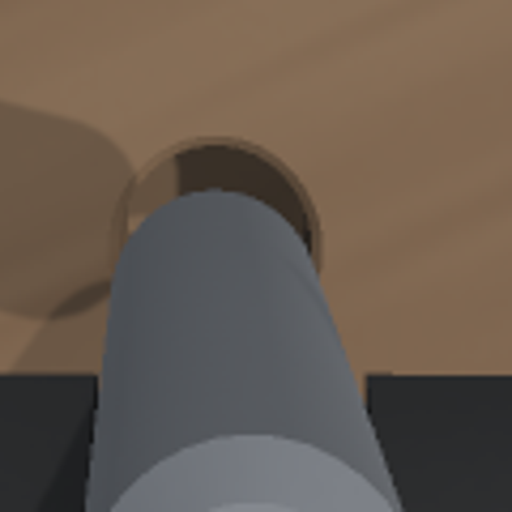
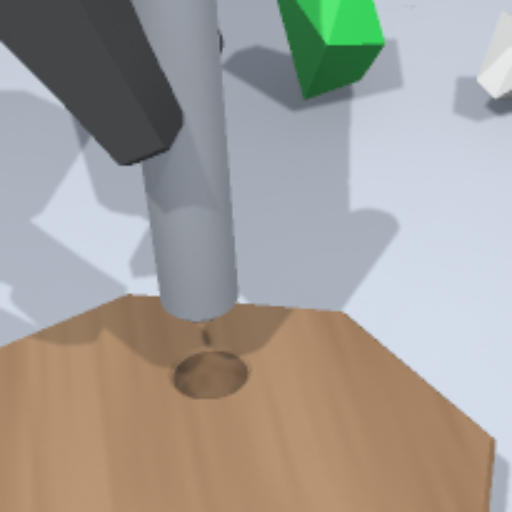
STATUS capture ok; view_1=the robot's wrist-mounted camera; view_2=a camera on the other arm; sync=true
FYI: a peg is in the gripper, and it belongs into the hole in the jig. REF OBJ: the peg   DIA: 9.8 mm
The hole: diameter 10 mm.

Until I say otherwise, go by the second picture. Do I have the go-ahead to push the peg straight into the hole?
Yes. It's lined up and straight, so slide it straight in.
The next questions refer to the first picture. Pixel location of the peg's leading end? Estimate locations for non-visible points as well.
[214, 296]
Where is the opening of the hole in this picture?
[215, 249]
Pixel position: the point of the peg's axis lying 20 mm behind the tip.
[225, 388]
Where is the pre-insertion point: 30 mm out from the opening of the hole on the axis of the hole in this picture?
[212, 397]
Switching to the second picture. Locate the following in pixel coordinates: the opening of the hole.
[210, 371]
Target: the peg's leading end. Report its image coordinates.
[200, 304]
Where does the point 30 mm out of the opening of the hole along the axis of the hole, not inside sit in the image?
[183, 168]
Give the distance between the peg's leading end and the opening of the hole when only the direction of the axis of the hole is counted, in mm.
11.0
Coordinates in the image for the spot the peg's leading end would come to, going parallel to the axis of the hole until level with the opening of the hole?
[209, 371]
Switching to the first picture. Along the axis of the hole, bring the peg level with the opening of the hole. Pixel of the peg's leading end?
[215, 251]
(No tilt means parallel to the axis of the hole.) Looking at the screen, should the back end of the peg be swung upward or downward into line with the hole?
downward
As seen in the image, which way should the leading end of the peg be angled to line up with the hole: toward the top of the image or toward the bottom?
top
